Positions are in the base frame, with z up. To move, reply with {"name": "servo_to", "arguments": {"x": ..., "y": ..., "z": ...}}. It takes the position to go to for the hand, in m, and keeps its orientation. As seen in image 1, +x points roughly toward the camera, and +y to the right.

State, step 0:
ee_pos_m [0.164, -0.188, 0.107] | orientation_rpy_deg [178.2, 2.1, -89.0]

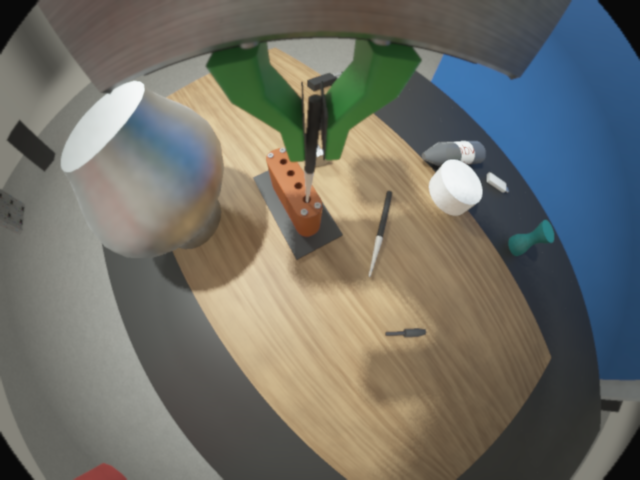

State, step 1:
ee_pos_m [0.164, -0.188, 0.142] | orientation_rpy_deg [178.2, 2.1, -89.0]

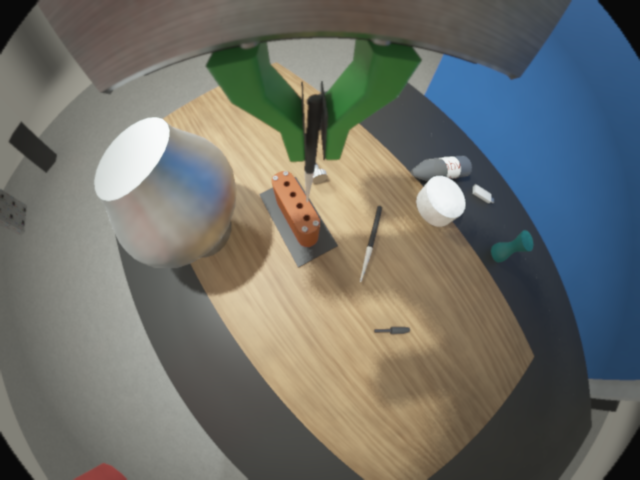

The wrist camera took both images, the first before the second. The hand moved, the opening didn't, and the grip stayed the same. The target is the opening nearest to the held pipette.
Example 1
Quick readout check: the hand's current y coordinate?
-0.188 m

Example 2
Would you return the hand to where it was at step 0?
{"name": "servo_to", "arguments": {"x": 0.164, "y": -0.188, "z": 0.107}}

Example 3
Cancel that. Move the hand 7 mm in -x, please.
{"name": "servo_to", "arguments": {"x": 0.157, "y": -0.188, "z": 0.142}}
